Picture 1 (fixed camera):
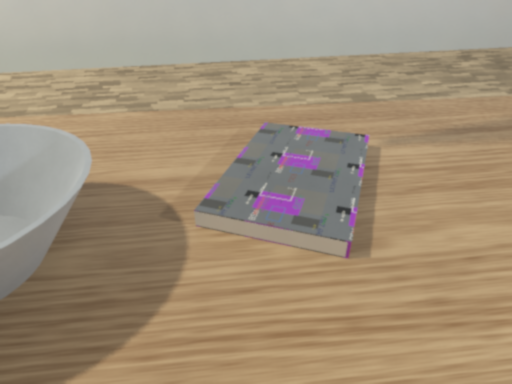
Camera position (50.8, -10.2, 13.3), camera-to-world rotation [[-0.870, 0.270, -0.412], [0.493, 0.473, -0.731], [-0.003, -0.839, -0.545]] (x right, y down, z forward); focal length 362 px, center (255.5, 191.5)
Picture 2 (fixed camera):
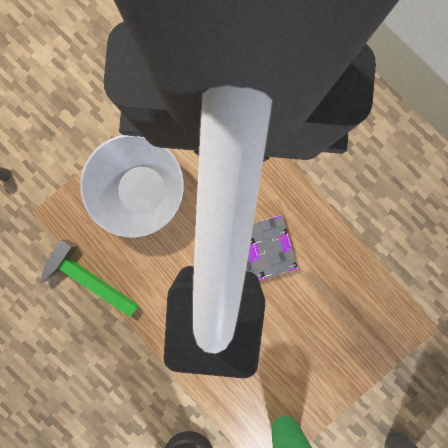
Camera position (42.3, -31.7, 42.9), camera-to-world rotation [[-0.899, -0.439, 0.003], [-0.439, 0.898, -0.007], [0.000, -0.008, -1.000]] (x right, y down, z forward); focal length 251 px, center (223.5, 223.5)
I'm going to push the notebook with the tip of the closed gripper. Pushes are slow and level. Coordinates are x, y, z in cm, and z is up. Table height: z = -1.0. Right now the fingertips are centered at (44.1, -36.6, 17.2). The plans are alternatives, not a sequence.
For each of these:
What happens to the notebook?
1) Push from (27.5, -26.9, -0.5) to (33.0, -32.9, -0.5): It slides, and turns counterclockwise by about 25° (seen from above).
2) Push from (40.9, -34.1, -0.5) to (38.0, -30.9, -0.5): It slides along with almost no turn.
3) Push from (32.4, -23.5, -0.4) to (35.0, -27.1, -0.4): It slides along with almost no turn.
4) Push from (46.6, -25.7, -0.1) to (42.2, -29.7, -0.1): It slides, and turns clockwise by about 15° (seen from above).
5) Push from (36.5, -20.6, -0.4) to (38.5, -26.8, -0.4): It slides, and turns clockwise by about 25° (seen from above).
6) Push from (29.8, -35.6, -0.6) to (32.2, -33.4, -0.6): It slides along with almost no turn.
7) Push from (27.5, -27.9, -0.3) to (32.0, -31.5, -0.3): It slides, and turns counterclockwise by about 20° (seen from above).
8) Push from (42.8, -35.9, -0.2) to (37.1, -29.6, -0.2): It slides along with almost no turn.
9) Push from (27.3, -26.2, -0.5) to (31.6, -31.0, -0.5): It slides, and turns counterclockwise by about 15° (seen from above).
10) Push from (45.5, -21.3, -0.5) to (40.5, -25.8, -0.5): It slides along with almost no turn.
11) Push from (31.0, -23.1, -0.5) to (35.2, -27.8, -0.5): It slides along with almost no turn.
